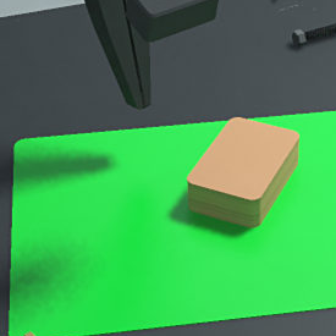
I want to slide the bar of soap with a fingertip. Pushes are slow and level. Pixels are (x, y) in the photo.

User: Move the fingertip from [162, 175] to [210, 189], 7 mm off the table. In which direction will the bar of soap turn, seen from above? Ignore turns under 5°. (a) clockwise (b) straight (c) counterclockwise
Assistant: c
